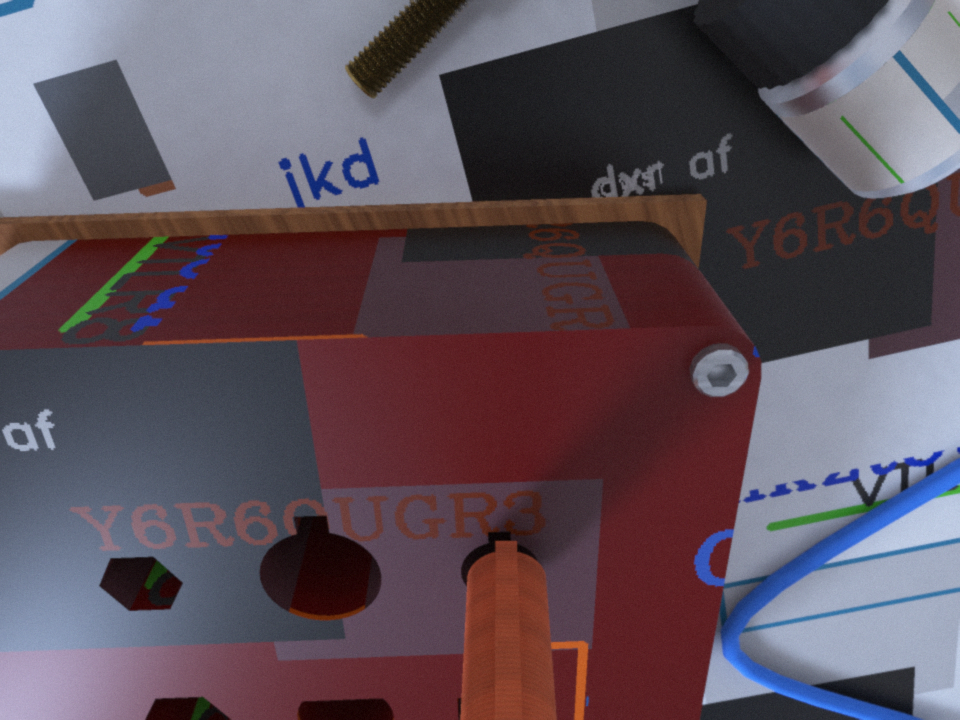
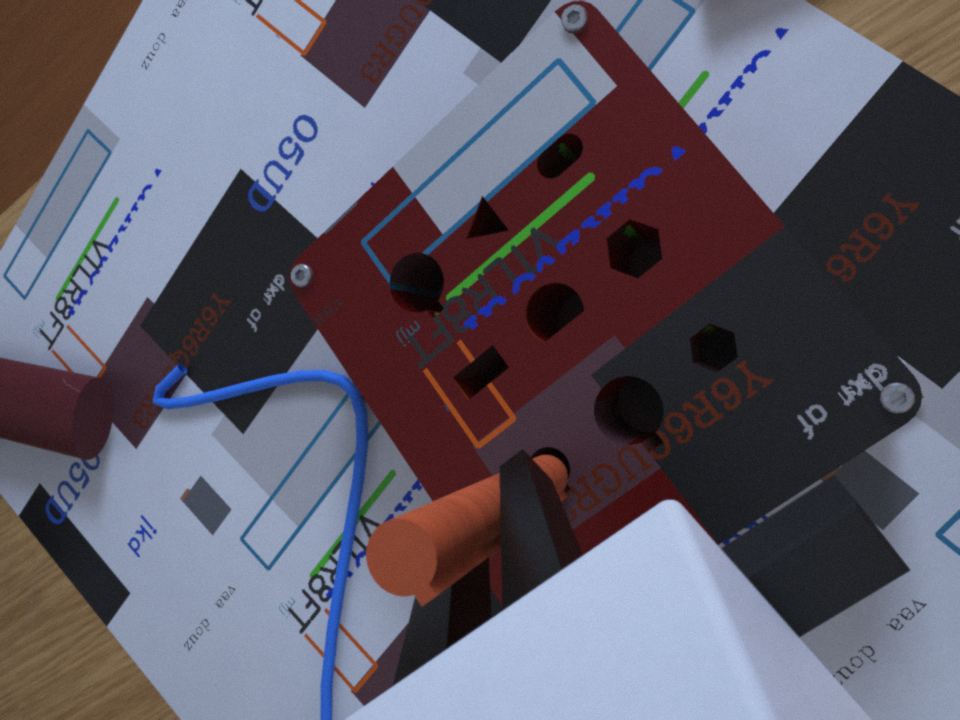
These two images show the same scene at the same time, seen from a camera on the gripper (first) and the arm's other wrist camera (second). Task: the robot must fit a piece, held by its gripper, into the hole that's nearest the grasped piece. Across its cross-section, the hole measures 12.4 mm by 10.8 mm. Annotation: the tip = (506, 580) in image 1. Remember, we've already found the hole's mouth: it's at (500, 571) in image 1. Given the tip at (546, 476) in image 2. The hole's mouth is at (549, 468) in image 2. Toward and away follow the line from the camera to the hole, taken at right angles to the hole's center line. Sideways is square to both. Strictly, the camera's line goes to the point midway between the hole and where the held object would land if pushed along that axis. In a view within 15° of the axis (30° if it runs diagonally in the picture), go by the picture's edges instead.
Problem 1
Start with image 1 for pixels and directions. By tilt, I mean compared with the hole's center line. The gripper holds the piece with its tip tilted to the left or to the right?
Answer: The tip is tilted to the right.
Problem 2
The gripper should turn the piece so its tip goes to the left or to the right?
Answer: So the tip goes to the left.
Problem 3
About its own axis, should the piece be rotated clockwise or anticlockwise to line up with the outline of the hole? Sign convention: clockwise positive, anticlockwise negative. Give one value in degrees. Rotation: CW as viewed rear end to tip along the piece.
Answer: 0
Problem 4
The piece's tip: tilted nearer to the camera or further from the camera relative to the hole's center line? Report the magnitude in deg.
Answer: 0°
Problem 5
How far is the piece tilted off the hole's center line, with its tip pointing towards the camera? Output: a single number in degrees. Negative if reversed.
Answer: 0
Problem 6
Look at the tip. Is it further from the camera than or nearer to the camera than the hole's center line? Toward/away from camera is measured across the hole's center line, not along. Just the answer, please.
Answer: nearer
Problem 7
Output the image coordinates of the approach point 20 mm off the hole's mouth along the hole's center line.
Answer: (508, 700)
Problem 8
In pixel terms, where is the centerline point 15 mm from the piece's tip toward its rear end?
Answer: (507, 677)
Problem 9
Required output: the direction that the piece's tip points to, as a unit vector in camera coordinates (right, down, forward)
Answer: [0.02, -0.48, 0.87]
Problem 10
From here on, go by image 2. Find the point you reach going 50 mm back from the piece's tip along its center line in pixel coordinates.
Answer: (482, 511)
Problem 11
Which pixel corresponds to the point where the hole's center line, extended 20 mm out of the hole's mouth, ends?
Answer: (525, 481)
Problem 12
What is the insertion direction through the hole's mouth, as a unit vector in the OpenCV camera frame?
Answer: [0.35, 0.00, 0.94]
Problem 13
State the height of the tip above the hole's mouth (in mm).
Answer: 3.0 mm
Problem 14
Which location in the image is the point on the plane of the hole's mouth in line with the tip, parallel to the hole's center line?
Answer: (549, 474)
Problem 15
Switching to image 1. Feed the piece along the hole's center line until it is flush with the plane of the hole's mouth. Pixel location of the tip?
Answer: (505, 564)
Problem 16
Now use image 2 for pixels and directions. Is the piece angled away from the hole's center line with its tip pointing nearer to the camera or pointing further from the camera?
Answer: further
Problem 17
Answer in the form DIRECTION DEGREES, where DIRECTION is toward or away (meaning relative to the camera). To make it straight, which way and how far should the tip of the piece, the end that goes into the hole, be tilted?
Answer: toward 3
